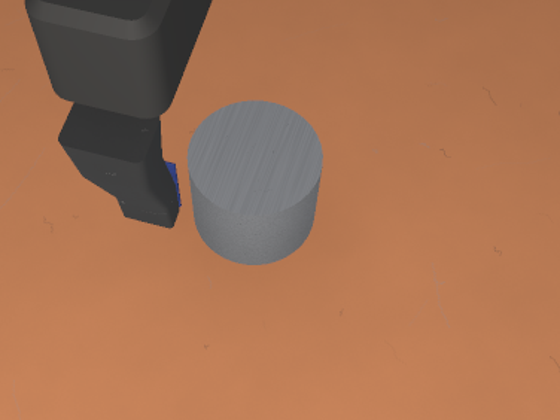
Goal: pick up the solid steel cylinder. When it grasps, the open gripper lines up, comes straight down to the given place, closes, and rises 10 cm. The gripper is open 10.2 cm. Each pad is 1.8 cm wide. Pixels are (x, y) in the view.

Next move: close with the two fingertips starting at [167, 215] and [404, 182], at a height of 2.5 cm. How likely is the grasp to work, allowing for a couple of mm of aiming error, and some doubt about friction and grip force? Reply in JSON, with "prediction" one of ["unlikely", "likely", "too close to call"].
{"prediction": "likely"}
